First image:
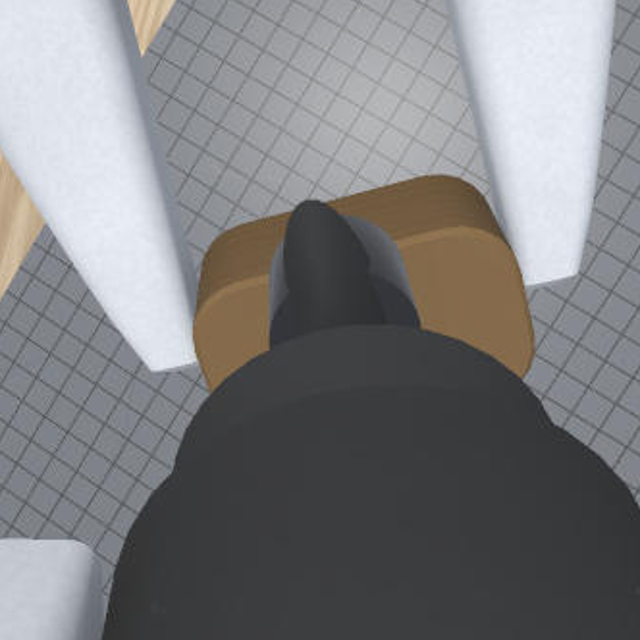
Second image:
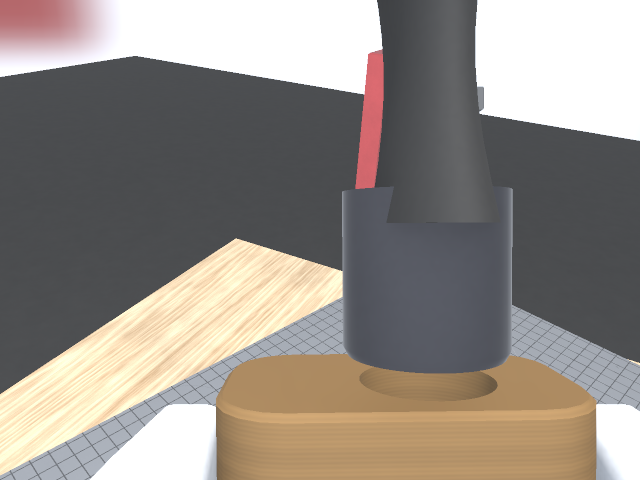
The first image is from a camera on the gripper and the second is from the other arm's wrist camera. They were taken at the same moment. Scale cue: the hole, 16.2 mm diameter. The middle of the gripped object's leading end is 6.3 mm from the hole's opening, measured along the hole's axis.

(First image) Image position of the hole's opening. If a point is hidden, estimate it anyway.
(336, 346)

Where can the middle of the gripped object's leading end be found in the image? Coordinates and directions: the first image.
(336, 274)

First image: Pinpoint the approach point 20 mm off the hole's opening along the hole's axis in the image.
(347, 438)

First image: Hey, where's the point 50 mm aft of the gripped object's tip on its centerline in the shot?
(378, 575)

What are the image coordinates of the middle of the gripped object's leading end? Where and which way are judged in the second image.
(424, 352)

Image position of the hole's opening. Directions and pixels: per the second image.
(426, 379)

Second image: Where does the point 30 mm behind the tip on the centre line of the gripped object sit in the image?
(424, 35)

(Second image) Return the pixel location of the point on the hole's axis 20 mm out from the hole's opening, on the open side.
(426, 211)

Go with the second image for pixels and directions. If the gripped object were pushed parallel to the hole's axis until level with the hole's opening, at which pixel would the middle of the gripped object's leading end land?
(424, 417)

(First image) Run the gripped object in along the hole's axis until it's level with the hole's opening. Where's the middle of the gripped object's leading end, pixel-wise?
(333, 251)

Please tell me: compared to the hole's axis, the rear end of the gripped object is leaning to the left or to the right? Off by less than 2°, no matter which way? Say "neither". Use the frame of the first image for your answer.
neither

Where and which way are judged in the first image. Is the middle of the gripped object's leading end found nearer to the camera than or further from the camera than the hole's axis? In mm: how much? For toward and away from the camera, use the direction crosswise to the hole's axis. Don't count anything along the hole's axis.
nearer, 13.1 mm

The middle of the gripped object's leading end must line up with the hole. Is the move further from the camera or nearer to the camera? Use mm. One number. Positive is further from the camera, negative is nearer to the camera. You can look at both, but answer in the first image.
13.1
